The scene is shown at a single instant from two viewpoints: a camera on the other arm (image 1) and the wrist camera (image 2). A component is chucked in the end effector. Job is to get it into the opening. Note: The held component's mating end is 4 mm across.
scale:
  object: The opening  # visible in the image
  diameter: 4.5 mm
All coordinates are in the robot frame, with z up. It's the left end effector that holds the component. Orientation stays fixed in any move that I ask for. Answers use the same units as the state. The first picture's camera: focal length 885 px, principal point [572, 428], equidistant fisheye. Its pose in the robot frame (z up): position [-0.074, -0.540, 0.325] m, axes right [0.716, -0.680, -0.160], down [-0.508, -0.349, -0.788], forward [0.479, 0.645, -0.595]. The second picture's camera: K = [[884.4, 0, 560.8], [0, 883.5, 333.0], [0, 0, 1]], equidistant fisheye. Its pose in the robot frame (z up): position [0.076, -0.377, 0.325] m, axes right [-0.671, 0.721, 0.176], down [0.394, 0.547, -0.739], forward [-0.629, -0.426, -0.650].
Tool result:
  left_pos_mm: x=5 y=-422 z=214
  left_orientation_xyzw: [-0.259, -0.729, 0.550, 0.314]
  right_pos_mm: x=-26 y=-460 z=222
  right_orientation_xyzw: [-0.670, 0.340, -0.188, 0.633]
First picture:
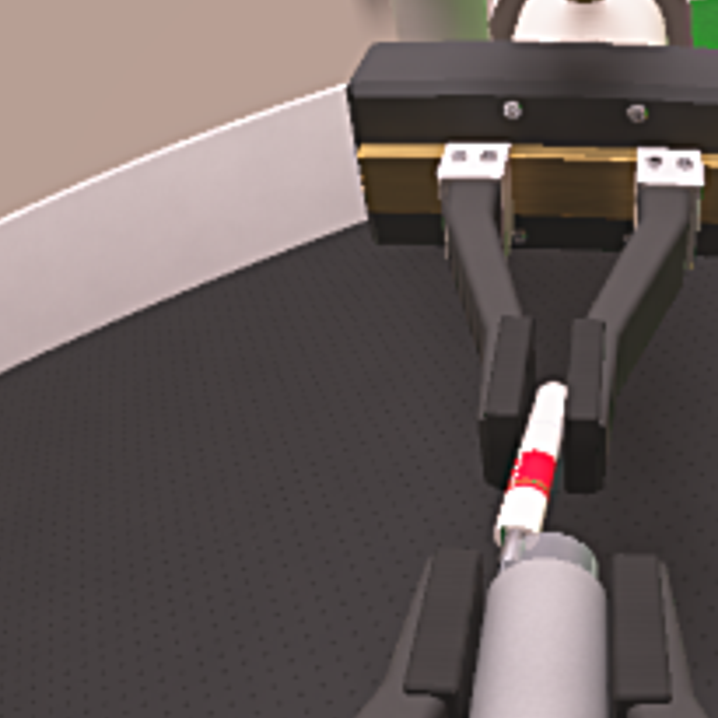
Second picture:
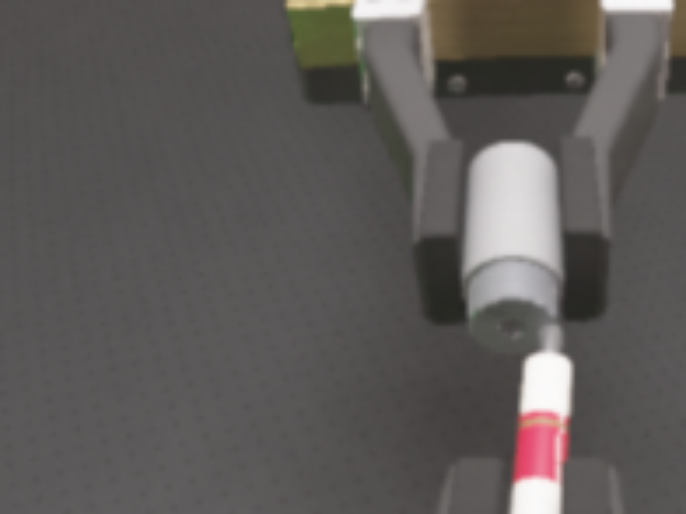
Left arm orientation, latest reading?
[-0.259, -0.729, 0.550, 0.314]

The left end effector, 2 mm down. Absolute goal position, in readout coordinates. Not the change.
x=5 y=-422 z=212
